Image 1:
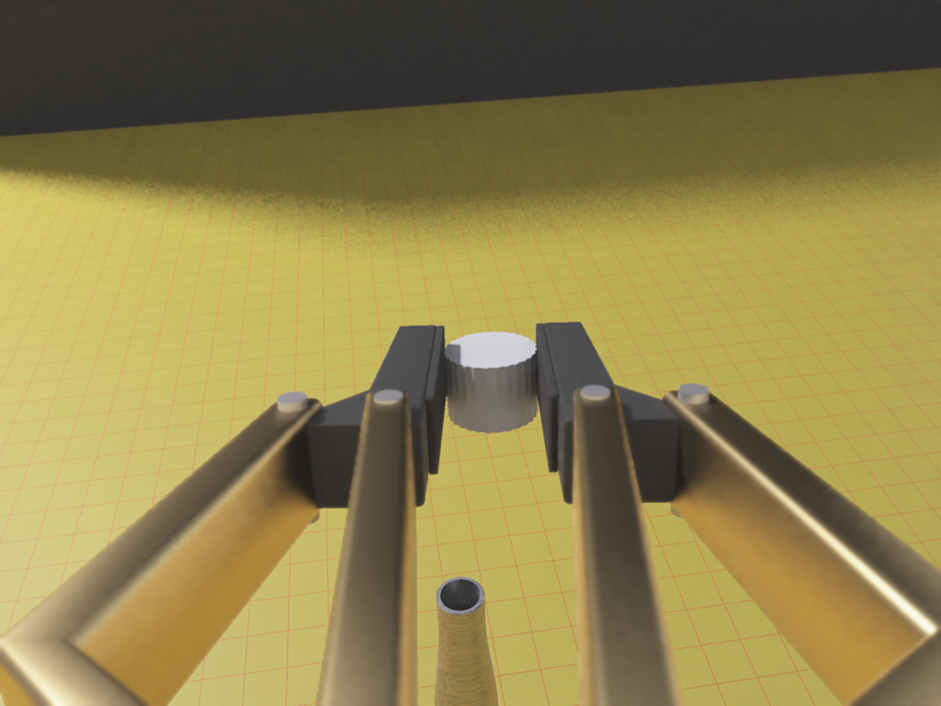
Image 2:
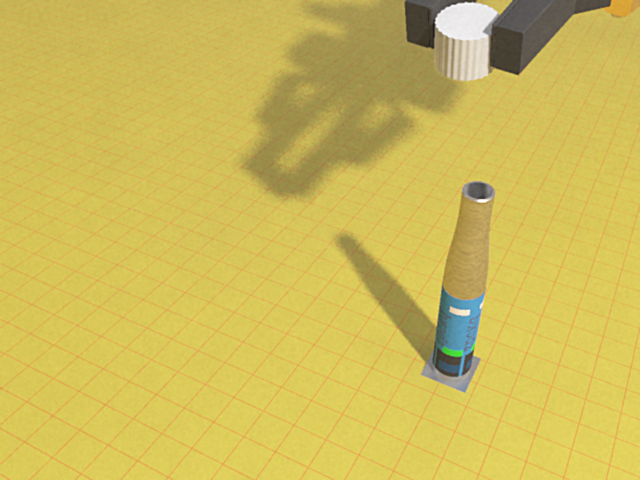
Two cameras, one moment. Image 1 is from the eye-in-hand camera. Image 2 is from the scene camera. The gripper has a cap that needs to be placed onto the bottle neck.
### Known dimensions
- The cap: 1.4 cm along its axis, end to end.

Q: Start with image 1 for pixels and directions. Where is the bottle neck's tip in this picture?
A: (460, 594)
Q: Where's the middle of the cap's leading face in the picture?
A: (493, 411)
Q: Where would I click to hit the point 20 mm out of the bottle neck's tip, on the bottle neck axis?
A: (456, 533)
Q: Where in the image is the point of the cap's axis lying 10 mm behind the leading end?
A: (491, 367)
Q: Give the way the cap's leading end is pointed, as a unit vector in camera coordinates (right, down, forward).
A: [0.05, 0.92, 0.39]
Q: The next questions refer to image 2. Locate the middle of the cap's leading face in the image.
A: (465, 61)
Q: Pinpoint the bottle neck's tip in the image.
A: (478, 190)
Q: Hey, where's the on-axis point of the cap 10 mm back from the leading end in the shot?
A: (467, 33)
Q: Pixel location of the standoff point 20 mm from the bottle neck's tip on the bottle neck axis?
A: (486, 144)
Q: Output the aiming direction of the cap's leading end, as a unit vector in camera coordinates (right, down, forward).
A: [0.10, 0.64, 0.77]
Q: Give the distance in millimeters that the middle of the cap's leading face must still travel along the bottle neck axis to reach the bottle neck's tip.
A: 50 mm
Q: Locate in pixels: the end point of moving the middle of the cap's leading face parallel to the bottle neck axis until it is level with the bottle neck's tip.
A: (450, 189)
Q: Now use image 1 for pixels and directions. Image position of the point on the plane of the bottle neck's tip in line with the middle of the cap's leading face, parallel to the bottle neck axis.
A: (496, 578)
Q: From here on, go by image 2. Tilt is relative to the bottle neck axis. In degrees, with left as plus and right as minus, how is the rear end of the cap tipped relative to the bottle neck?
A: +2°
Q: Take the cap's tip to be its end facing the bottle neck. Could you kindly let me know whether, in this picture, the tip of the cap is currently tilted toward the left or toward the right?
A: The tip is tilted toward the right.
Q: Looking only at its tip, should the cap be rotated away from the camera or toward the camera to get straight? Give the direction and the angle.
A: Toward the camera, 9°
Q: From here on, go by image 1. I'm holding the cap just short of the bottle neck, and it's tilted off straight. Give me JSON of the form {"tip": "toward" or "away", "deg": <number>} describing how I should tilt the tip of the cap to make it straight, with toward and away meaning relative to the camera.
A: {"tip": "away", "deg": 9}
